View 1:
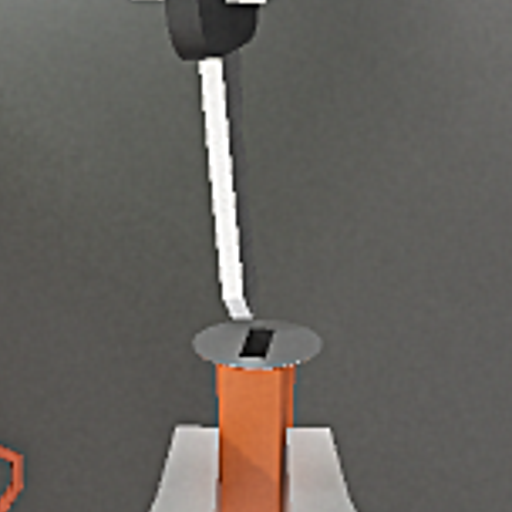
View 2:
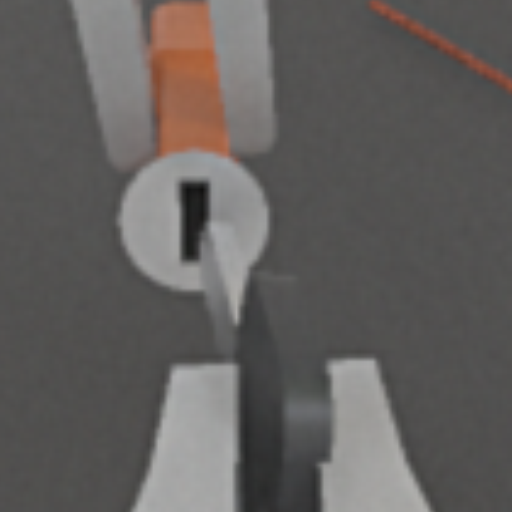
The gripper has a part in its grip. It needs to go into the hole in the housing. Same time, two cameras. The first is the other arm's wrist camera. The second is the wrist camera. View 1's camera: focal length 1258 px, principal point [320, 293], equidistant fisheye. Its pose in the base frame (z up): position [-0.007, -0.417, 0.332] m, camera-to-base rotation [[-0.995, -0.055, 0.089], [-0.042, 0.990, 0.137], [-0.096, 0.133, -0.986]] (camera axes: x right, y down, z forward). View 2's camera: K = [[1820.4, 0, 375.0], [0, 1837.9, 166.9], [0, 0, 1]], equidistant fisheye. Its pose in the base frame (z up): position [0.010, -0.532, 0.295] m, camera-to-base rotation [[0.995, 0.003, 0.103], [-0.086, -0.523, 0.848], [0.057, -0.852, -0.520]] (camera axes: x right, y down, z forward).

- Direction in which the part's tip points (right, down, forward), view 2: [-0.19, -0.34, 0.92]
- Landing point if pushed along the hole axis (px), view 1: [244, 336]
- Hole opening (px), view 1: [257, 343]
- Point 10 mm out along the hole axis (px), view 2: [194, 264]
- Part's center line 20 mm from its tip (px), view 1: [227, 125]
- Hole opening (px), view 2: [194, 221]
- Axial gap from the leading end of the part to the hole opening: 2 mm
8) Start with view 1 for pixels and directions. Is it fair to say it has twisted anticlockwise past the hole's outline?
No
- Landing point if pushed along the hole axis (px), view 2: [211, 239]
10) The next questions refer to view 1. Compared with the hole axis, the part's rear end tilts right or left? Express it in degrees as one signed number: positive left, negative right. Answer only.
5
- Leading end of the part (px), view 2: [212, 249]
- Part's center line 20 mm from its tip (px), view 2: [239, 346]
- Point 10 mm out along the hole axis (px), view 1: [258, 251]
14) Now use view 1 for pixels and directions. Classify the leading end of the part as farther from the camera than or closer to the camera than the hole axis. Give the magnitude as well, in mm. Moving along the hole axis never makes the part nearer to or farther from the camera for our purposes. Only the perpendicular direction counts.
2 mm farther
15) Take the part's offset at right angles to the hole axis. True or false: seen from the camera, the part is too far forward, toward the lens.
False
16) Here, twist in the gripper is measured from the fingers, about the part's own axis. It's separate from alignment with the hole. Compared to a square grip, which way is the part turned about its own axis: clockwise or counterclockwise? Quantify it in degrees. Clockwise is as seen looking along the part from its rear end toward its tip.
8° clockwise
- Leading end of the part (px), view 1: [244, 313]
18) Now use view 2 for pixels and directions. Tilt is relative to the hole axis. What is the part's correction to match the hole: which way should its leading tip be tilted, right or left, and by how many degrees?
Right, 5 degrees
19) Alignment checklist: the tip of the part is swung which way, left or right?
left
